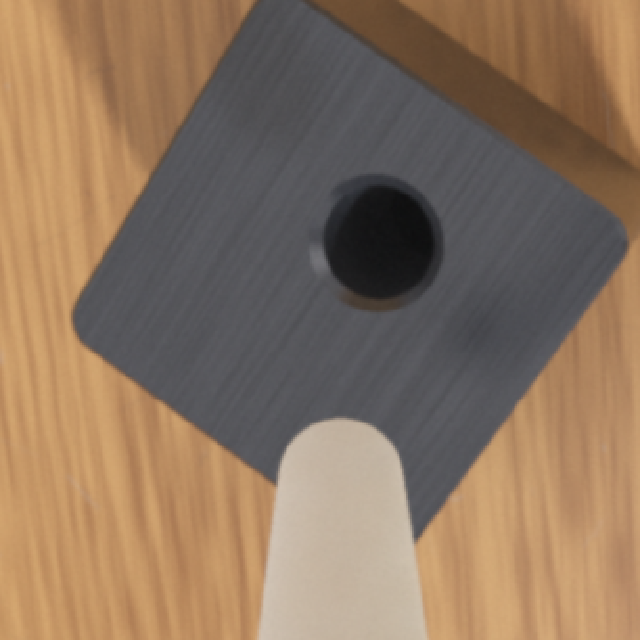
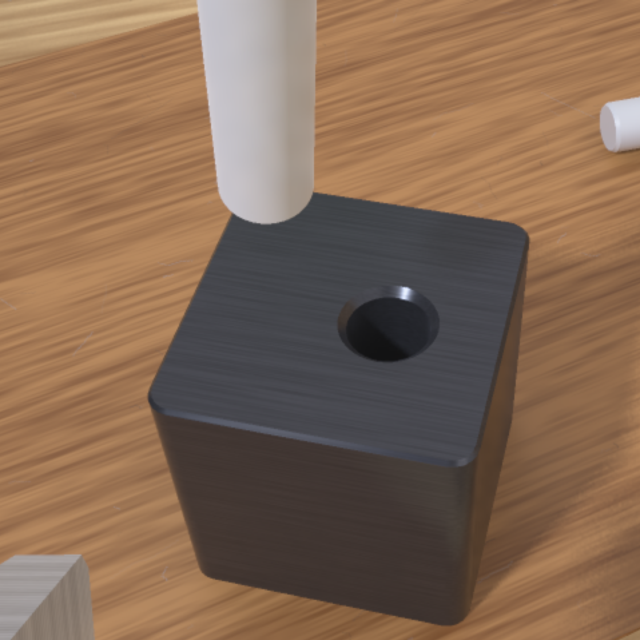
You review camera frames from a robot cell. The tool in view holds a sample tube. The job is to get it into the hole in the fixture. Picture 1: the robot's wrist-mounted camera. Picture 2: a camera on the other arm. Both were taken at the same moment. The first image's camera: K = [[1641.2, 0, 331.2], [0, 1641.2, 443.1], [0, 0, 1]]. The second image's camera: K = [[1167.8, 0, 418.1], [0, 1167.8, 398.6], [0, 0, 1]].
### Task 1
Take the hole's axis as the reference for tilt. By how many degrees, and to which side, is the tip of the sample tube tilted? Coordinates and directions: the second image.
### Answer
4° to the left
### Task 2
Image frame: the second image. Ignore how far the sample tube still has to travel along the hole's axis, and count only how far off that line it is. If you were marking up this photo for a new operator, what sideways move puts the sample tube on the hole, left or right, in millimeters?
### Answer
Right, 16.4 mm
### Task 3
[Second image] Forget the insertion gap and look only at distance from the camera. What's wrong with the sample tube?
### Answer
Too close to the camera.
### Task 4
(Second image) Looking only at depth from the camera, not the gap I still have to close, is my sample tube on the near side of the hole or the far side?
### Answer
It's on the near side.
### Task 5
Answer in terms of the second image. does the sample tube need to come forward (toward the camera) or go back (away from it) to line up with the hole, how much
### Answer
back, 10.5 mm
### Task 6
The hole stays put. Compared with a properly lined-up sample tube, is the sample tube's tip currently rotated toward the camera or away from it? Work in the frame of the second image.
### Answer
The tip is rotated 14° away from the camera.
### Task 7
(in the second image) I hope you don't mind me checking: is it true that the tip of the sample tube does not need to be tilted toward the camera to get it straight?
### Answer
No
